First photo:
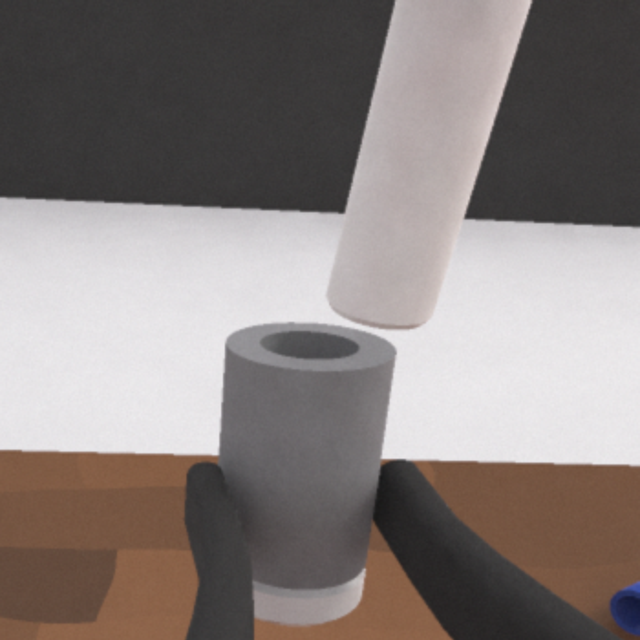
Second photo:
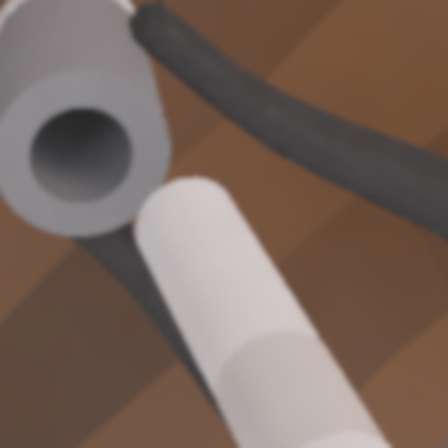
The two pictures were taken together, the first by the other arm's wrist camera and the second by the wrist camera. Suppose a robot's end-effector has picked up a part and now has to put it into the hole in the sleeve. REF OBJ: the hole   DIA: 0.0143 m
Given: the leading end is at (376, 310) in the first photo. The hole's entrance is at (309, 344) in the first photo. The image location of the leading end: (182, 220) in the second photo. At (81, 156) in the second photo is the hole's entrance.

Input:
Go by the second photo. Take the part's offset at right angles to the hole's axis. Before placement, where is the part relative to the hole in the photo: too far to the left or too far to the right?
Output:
It's too far to the right.
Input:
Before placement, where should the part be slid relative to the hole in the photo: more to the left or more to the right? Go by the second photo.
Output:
It should be slid more to the left.
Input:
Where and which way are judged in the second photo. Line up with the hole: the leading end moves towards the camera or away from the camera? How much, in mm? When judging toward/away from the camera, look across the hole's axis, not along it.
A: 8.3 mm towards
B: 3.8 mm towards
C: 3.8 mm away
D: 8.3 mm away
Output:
A
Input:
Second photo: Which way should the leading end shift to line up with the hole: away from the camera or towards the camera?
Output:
towards
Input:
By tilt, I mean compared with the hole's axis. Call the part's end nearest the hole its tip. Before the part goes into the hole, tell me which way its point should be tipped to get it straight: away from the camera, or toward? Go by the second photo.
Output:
Away
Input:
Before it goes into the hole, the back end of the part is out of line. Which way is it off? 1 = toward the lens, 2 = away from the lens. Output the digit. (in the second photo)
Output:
2
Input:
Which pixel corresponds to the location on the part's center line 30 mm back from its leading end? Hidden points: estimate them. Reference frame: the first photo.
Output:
(445, 61)
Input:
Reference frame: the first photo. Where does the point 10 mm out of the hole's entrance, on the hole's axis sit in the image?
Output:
(315, 277)
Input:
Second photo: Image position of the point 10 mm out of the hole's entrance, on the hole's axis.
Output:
(85, 188)
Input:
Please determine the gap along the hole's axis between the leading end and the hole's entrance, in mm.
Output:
8.7 mm
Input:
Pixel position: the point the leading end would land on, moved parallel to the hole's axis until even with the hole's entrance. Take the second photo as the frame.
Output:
(175, 191)
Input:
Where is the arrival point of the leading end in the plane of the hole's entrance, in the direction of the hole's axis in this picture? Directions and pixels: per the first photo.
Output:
(368, 374)
